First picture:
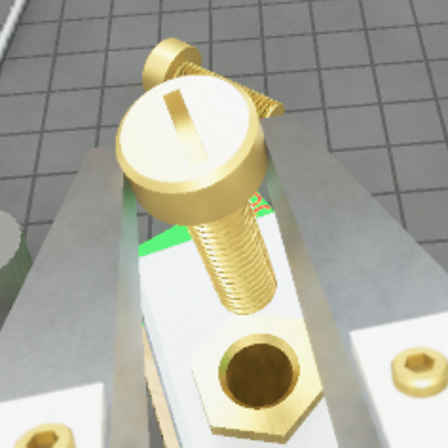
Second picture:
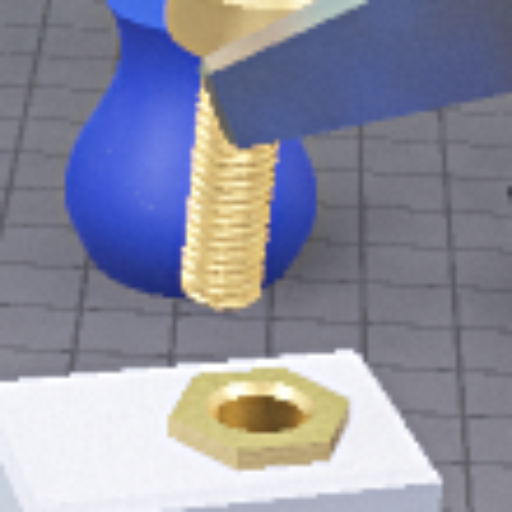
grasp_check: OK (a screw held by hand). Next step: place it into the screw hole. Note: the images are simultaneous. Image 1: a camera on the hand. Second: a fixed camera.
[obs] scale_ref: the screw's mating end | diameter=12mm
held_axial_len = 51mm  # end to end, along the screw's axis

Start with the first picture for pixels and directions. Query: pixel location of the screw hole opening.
(258, 370)
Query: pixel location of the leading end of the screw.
(247, 287)
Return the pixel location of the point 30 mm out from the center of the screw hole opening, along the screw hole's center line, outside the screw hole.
(247, 282)
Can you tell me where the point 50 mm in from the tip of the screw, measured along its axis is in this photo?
(186, 131)
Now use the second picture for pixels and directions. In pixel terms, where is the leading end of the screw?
(220, 288)
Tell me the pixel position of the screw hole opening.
(260, 407)
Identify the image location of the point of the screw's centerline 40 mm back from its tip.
(248, 36)
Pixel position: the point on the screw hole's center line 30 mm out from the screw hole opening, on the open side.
(264, 219)
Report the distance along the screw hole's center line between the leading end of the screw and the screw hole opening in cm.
1.9 cm
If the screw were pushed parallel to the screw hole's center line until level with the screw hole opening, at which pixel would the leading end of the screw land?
(219, 406)
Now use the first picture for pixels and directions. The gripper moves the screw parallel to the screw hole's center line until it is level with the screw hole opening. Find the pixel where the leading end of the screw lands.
(254, 342)
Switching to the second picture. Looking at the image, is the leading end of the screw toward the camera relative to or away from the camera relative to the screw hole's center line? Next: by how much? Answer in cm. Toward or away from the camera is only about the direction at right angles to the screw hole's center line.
0.0 cm
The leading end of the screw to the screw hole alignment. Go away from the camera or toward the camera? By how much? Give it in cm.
0.0 cm
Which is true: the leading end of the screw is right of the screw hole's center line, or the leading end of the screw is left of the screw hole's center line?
left
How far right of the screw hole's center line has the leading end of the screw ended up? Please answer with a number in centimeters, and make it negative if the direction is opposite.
-0.6
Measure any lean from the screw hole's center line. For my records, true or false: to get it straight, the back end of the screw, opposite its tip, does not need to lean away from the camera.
False
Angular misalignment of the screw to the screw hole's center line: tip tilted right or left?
left
